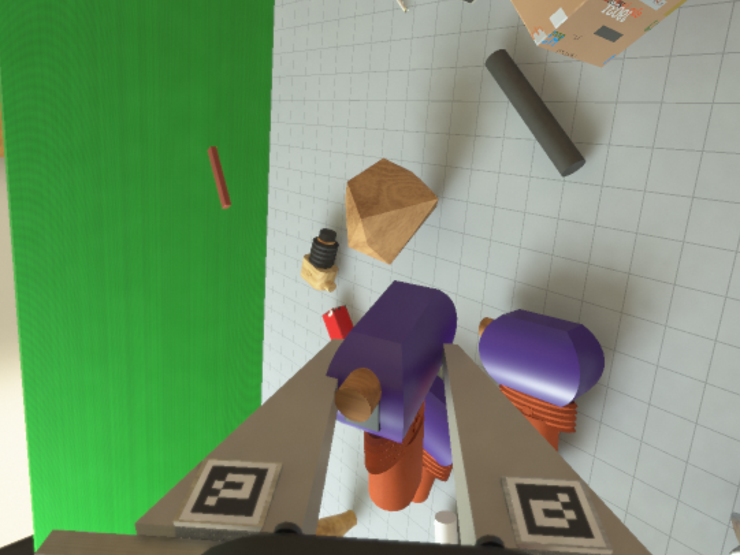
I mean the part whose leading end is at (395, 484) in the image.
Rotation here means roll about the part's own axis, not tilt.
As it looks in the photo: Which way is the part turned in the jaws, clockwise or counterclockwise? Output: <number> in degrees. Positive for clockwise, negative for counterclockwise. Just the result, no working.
21
